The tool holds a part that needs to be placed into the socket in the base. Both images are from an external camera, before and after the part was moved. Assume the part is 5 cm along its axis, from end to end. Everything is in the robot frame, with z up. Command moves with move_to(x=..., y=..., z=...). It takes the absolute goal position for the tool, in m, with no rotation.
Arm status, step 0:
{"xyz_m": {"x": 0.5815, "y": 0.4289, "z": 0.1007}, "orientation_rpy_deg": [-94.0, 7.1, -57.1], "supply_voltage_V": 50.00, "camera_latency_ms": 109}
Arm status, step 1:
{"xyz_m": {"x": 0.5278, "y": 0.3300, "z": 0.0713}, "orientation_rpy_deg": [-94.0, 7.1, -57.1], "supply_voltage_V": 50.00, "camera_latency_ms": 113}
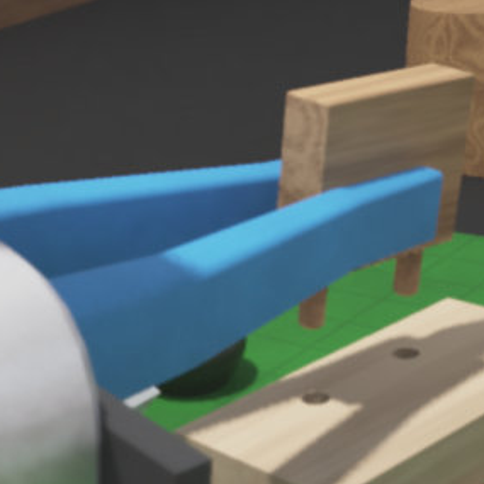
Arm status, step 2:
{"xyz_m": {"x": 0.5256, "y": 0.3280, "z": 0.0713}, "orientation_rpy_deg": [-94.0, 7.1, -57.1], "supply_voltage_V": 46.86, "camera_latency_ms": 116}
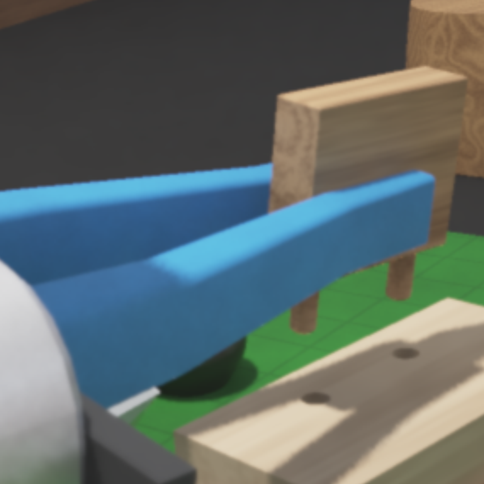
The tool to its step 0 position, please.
move_to(x=0.5815, y=0.4289, z=0.1007)
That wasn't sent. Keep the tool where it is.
move_to(x=0.5256, y=0.3280, z=0.0713)
